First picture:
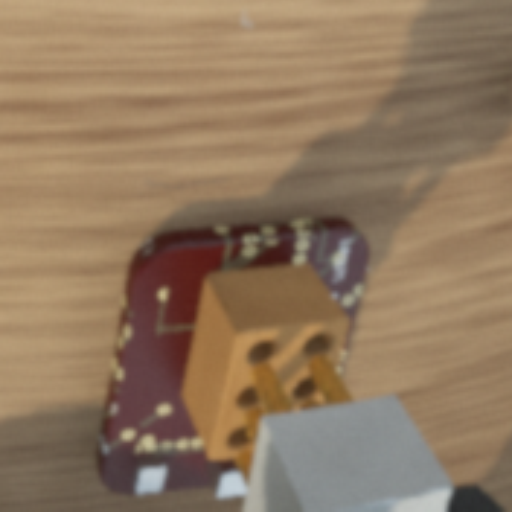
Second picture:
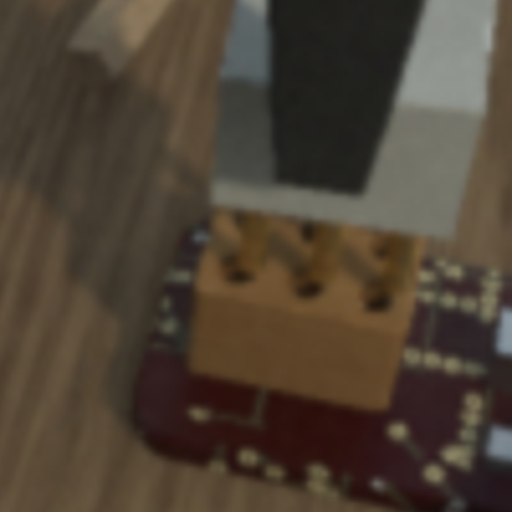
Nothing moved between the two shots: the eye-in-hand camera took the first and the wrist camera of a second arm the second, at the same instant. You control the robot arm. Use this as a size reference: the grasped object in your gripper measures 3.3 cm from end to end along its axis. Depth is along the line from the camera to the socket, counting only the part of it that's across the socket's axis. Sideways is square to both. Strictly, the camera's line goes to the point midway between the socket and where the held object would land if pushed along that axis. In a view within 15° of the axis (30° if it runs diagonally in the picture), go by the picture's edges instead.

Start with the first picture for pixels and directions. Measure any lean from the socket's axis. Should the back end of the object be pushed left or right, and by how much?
Right, 2°
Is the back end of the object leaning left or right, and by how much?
Left, 2°
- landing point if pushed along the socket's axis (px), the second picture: (325, 259)
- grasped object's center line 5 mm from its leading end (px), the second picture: (332, 217)
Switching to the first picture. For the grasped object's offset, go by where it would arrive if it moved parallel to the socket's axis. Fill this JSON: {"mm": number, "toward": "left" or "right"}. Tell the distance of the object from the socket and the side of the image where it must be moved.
{"mm": 0.9, "toward": "right"}
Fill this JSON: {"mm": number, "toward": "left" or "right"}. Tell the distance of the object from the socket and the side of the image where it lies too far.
{"mm": 0.9, "toward": "left"}
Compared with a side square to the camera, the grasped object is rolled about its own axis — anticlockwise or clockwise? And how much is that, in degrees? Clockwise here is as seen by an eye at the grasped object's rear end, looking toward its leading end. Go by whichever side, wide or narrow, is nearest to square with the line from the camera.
25 deg clockwise
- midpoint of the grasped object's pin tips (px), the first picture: (282, 412)
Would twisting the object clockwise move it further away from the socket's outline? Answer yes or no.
No
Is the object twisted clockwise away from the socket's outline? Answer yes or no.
No
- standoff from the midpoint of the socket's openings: 2.4 mm
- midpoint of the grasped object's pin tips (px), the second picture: (327, 246)
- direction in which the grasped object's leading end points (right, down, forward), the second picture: [-0.01, 0.54, 0.84]
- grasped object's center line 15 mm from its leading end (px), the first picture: (314, 480)
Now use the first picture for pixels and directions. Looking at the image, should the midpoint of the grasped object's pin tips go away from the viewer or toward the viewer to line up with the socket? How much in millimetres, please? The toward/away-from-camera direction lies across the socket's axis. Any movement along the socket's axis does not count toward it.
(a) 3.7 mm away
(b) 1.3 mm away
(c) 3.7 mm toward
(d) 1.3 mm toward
d
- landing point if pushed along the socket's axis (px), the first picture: (276, 402)
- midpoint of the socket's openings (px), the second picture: (312, 256)
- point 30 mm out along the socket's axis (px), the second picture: (348, 57)
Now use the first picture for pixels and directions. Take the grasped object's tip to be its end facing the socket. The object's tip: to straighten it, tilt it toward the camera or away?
Toward, by 3°.
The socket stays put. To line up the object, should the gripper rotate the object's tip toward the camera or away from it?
Rotate the tip 3° toward the camera.
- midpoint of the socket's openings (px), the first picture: (280, 393)
